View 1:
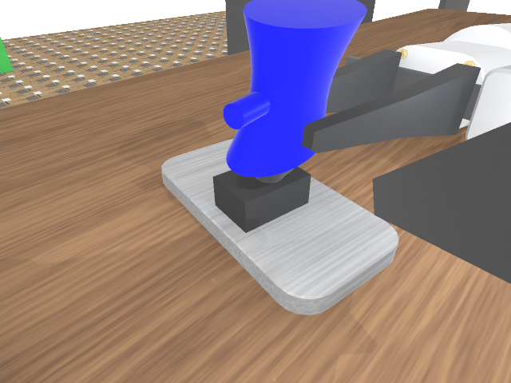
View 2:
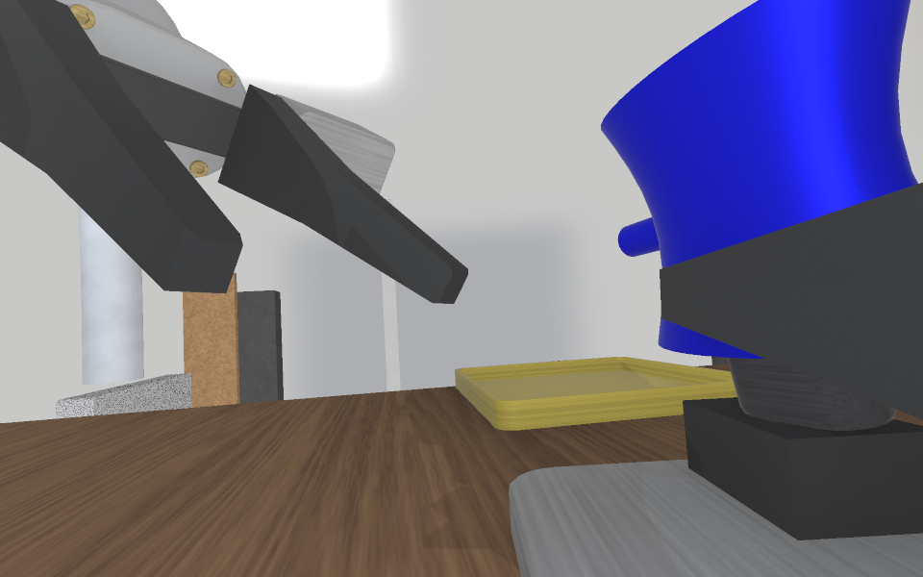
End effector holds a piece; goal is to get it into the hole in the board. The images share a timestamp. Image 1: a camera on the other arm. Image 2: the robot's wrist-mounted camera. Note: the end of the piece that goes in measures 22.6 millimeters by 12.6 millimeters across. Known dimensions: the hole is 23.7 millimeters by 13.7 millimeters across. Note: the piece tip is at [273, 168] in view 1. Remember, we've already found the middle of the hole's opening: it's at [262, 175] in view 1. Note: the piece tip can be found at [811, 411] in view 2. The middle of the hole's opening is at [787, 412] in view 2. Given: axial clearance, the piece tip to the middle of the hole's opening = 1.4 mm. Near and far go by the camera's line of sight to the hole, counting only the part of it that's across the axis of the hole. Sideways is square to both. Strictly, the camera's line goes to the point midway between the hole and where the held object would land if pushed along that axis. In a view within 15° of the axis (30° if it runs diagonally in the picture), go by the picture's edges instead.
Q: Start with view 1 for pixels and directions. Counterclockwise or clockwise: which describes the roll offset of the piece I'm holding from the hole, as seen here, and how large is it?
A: Counterclockwise, 18°.
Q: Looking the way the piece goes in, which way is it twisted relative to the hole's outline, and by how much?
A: Counterclockwise, 18°
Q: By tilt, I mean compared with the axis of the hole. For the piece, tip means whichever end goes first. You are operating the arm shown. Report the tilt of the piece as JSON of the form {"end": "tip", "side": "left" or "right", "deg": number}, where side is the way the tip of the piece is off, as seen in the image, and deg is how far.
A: {"end": "tip", "side": "left", "deg": 9}
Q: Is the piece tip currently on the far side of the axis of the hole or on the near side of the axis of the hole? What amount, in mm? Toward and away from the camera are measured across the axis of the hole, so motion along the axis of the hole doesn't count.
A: 4 mm to the far side
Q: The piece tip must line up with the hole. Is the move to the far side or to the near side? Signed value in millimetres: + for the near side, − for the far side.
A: 4
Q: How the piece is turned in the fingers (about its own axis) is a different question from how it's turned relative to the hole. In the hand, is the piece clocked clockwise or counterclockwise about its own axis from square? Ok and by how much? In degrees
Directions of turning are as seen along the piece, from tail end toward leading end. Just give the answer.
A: 18 deg counterclockwise
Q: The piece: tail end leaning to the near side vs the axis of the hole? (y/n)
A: Yes
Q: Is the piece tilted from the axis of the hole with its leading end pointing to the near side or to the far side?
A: Far side
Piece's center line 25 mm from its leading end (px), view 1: [286, 112]
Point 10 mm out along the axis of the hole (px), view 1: [262, 153]
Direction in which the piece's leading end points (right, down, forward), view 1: [-0.15, 0.74, 0.66]
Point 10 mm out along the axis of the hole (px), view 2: [781, 355]
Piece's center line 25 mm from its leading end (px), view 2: [770, 263]
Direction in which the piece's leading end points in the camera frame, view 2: [0.25, 0.97, -0.02]
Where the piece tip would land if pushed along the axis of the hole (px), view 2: [812, 419]
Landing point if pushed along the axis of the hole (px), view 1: [273, 170]
